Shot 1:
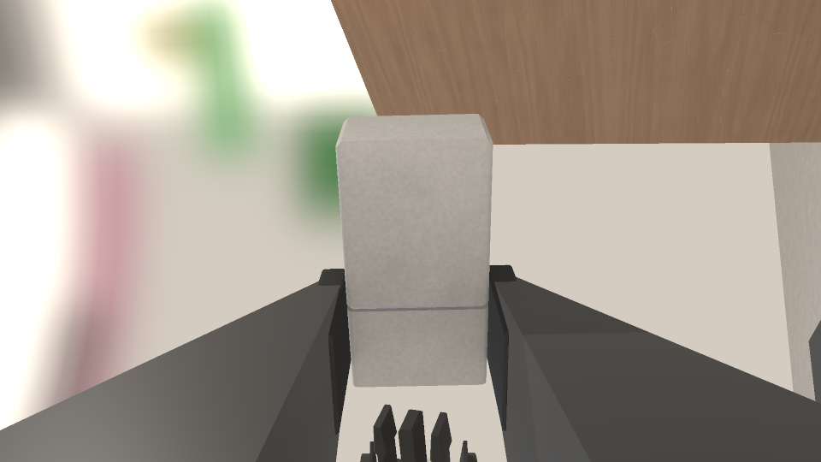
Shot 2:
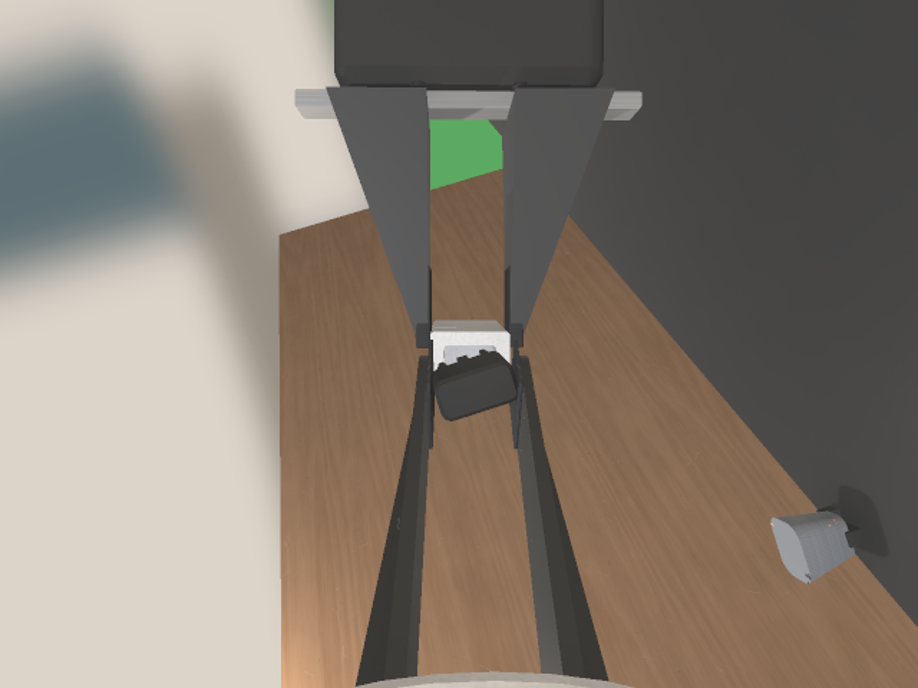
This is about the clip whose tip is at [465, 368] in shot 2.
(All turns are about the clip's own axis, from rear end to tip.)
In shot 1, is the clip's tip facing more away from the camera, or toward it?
Toward
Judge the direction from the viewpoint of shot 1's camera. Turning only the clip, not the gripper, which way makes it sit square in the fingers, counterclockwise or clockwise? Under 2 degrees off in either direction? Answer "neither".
Counterclockwise
